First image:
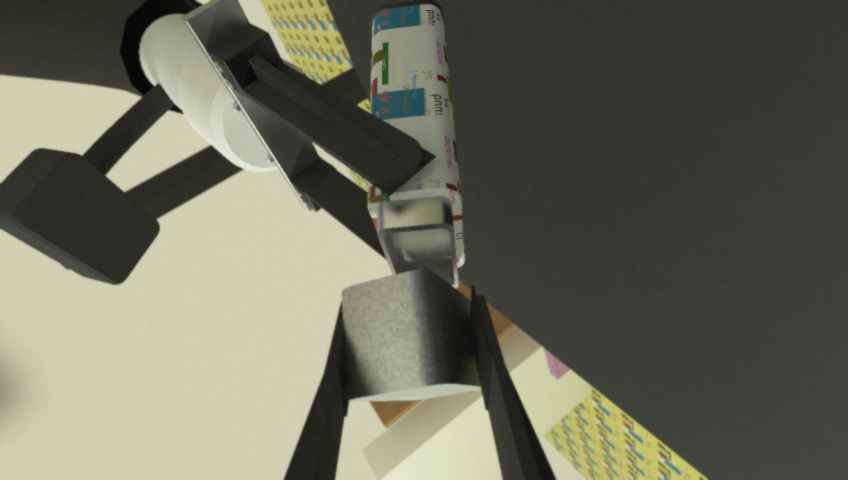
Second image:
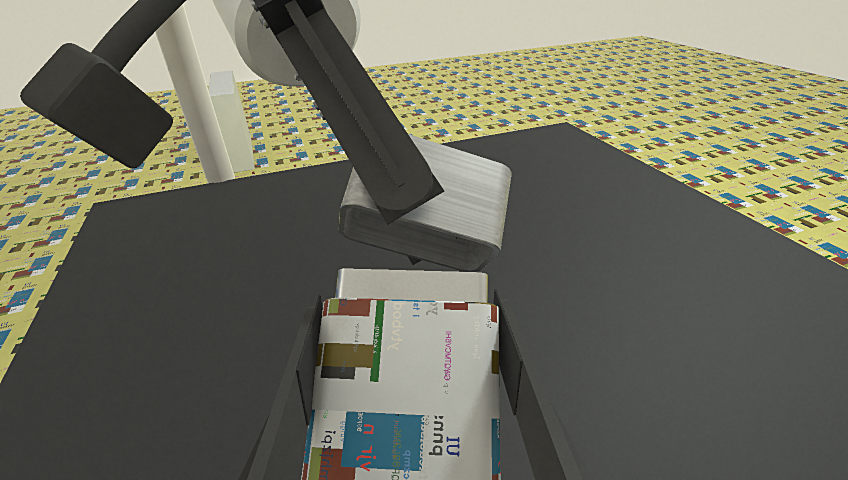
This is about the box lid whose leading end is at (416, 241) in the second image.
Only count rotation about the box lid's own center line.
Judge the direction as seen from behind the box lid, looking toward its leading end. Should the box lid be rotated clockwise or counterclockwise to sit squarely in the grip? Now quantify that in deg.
clockwise, 22 degrees
